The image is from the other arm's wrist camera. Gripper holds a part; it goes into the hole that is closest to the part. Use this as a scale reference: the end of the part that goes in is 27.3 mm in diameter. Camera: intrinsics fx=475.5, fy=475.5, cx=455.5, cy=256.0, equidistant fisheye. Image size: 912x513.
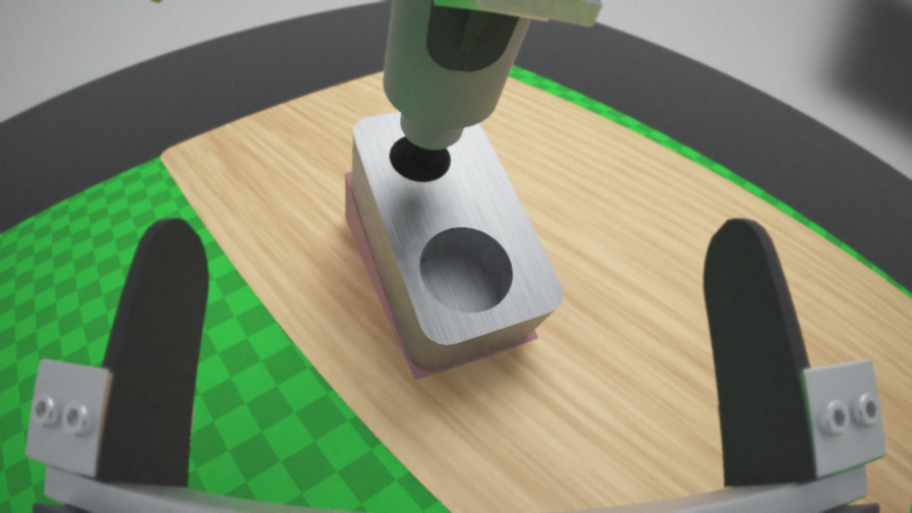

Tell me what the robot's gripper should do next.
Shift the part 2 mm left and 1 mm farther from the camera. Then guide it straight in.
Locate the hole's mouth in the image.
[420, 157]
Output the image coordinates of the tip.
[431, 126]
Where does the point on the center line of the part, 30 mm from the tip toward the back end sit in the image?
[444, 74]
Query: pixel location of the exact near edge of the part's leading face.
[426, 148]
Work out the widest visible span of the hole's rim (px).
60 px
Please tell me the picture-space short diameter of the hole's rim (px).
46 px
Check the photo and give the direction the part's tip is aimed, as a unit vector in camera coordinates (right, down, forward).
[-0.20, 0.43, 0.88]
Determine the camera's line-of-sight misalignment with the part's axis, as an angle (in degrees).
42°
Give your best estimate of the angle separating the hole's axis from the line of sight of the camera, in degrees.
40°
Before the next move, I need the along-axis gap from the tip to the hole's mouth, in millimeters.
23 mm
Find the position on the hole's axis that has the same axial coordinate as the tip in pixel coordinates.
[427, 123]
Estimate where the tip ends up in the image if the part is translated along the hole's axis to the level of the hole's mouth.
[423, 159]
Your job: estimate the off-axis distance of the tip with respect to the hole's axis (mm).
2 mm
